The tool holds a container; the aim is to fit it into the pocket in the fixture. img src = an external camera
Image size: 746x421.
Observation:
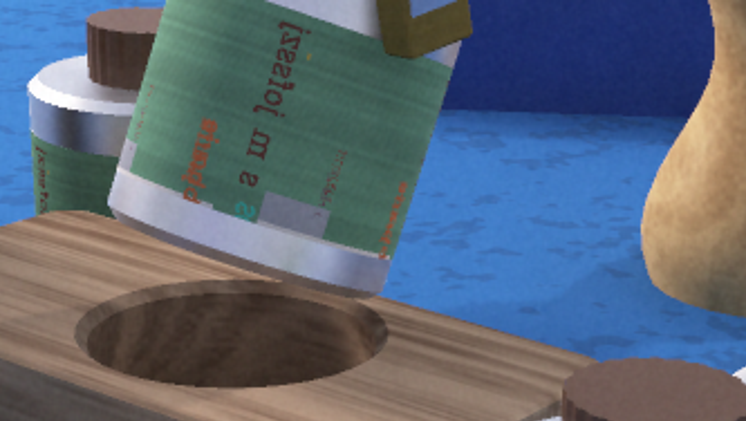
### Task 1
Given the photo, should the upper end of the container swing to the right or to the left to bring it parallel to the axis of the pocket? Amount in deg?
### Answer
left, 18°
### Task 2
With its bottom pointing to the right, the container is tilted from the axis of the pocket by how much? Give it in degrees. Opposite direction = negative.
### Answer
-18
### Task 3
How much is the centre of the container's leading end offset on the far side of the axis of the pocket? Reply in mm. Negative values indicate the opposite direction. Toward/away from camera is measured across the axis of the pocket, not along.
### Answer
2
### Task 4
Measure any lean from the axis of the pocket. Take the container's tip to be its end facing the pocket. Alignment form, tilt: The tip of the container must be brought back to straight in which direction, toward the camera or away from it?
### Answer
The tip must be brought back 13° away from the camera.
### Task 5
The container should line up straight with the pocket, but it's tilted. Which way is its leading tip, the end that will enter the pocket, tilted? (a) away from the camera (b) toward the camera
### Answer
b
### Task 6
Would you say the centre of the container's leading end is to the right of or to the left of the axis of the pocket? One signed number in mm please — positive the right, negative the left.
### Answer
2
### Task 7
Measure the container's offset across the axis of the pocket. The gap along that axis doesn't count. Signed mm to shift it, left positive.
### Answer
2 mm
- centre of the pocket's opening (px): (233, 330)
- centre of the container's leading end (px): (243, 257)
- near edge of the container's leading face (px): (253, 273)
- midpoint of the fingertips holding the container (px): (320, 23)
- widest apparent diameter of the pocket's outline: 290 px
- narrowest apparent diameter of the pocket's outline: 100 px
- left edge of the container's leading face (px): (115, 216)
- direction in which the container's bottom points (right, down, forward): [-0.32, 0.93, 0.16]
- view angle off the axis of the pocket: 70°
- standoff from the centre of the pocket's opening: 13 mm
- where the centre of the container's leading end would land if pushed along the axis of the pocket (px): (244, 326)
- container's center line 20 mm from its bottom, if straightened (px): (241, 146)
